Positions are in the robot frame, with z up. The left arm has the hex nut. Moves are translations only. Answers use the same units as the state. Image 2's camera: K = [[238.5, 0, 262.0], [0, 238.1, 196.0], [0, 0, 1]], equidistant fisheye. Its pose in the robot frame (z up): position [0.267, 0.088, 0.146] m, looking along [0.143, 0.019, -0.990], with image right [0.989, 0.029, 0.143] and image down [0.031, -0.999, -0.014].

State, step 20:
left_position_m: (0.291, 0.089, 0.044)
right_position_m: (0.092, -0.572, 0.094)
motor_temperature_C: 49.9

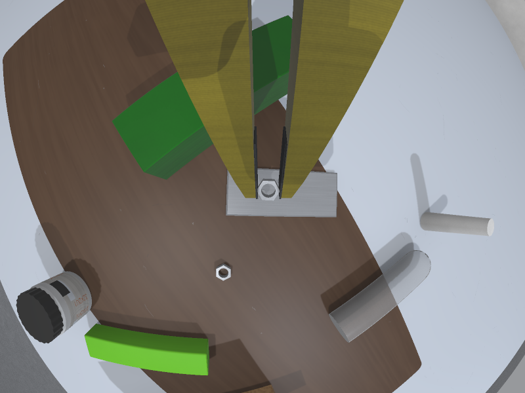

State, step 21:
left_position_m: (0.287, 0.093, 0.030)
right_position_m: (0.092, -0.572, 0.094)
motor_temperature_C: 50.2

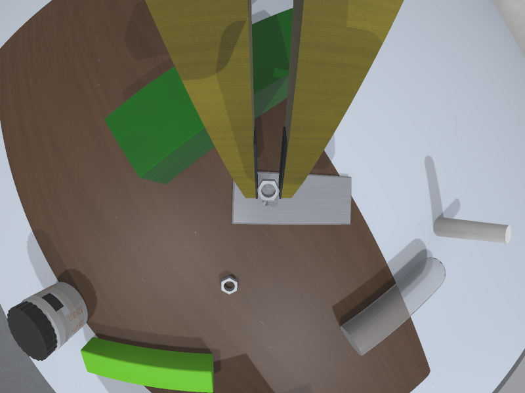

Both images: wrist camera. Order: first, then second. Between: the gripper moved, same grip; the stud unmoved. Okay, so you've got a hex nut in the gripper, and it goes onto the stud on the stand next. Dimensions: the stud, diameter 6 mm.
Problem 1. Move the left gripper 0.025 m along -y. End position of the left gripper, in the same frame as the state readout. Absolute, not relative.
(0.287, 0.068, 0.030)
